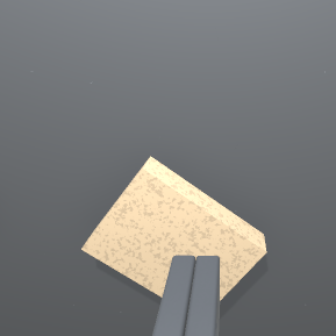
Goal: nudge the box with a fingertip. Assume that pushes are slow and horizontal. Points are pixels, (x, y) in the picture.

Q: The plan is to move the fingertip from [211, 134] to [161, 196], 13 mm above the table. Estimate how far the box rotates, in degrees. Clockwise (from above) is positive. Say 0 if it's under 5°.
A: -16
